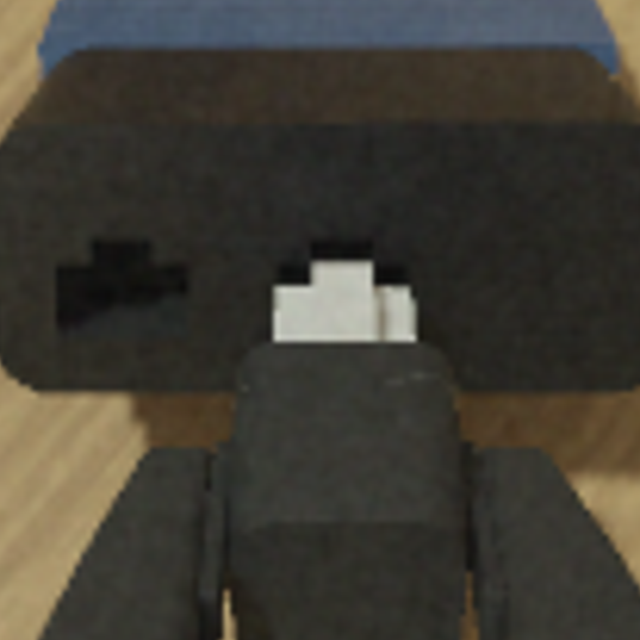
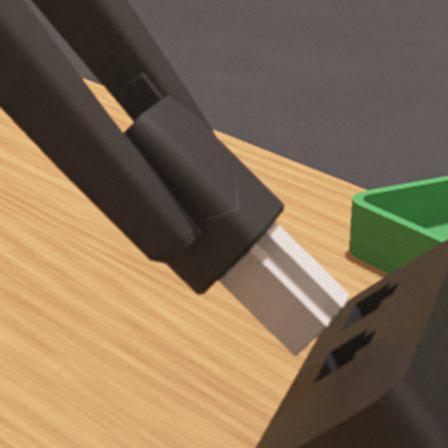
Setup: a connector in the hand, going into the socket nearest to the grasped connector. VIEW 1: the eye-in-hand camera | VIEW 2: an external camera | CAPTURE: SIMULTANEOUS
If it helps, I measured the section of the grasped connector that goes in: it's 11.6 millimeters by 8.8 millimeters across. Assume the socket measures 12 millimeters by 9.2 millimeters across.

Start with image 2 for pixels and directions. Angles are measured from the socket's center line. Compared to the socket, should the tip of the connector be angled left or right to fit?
Left.
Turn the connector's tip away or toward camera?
away
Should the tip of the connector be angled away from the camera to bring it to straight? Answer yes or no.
yes
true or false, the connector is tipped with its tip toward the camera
true
